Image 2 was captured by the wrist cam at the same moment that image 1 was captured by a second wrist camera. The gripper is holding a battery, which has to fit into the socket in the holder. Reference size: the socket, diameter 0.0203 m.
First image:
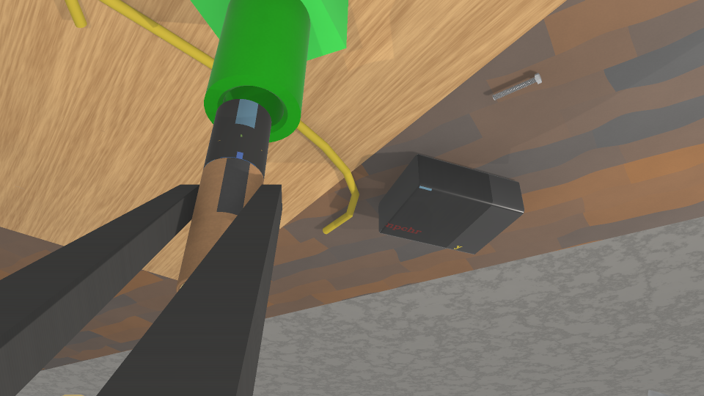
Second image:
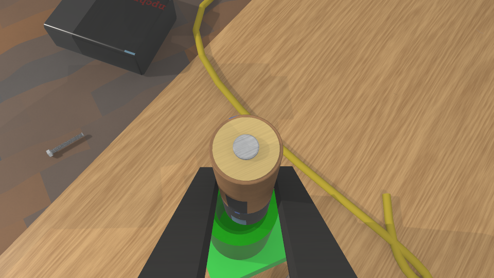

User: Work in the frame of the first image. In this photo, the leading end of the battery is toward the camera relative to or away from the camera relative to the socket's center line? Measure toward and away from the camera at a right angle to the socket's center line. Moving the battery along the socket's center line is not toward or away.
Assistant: away
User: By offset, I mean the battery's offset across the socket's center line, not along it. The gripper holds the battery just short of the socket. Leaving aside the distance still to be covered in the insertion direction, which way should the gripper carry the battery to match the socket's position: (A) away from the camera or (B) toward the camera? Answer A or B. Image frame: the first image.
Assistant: B
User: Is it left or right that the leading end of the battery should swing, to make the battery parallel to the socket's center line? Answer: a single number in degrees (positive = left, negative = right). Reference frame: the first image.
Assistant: 0
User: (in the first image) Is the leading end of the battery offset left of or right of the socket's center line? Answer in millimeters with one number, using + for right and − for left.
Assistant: -2.4
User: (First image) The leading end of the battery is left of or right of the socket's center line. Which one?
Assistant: left
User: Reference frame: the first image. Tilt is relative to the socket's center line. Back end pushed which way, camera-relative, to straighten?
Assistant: Away from the camera.
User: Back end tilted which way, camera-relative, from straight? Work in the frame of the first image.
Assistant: Toward the camera.
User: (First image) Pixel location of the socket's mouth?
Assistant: (252, 111)
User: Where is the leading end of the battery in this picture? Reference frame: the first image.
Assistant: (243, 119)
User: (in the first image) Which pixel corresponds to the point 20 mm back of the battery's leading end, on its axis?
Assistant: (235, 164)
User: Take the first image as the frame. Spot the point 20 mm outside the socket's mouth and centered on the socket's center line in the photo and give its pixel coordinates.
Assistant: (244, 157)
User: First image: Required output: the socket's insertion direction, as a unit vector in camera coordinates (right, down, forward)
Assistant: [0.02, -0.82, 0.58]
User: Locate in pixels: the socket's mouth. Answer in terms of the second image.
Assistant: (239, 205)
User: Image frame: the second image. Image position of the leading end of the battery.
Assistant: (246, 202)
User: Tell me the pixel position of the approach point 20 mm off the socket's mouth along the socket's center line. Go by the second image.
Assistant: (240, 192)
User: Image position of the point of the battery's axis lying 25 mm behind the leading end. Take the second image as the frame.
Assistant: (246, 187)
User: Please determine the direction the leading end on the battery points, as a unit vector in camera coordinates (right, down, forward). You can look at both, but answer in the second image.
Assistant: [0.00, 0.36, 0.93]
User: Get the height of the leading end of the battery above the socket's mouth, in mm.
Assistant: 2.8 mm
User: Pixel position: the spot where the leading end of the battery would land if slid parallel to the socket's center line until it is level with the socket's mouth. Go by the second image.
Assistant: (246, 203)
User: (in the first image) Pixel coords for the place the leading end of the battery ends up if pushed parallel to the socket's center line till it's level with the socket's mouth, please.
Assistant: (245, 112)
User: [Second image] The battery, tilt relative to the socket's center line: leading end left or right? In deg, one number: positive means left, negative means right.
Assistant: -1
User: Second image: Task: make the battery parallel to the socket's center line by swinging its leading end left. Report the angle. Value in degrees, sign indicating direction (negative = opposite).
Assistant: +1
